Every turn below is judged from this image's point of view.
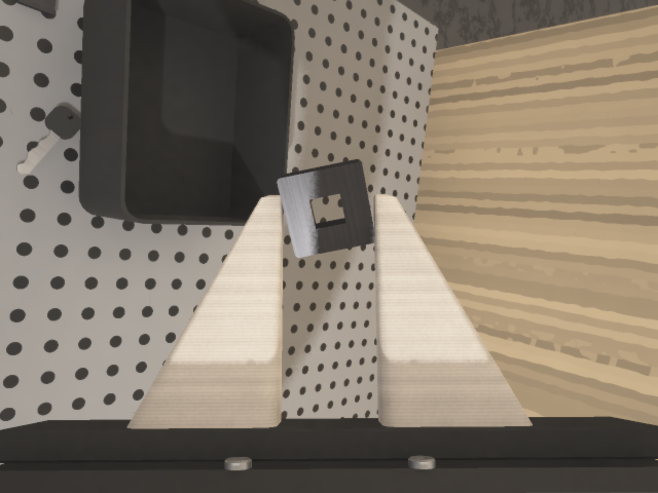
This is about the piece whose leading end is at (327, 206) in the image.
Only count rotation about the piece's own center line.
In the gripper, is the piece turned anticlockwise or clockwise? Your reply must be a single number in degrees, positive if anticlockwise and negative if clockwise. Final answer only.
11
